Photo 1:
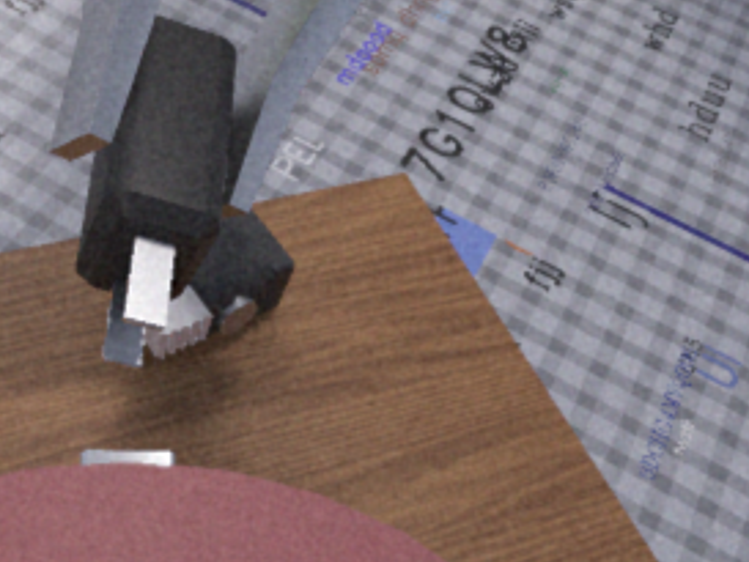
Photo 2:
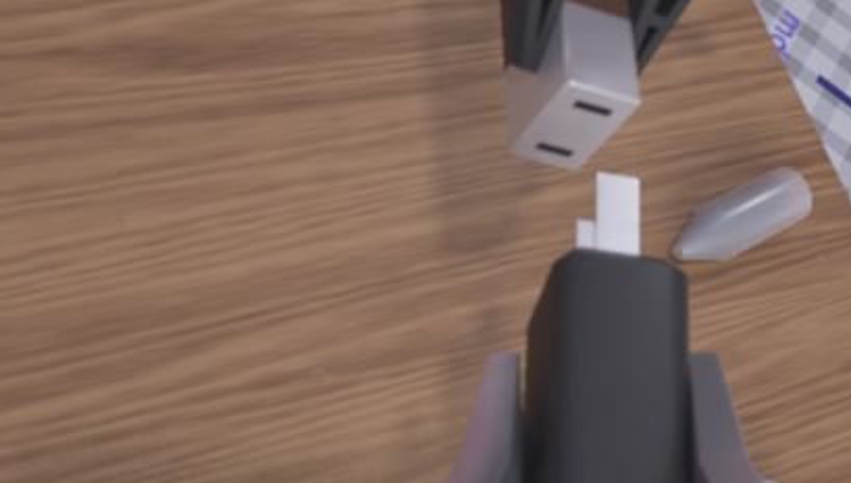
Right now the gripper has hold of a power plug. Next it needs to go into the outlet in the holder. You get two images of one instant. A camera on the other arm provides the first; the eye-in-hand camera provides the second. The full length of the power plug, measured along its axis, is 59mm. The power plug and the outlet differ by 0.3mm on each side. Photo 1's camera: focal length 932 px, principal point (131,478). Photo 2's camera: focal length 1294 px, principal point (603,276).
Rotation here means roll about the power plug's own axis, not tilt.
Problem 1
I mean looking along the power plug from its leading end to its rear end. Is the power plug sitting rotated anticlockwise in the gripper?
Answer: Yes

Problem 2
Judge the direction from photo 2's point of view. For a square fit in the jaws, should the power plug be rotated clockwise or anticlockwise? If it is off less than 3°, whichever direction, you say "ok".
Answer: Anticlockwise

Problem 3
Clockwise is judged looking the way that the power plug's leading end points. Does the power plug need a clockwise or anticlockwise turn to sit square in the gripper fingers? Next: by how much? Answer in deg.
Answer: 14.4° anticlockwise

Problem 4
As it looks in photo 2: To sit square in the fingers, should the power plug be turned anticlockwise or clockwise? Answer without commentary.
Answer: Anticlockwise
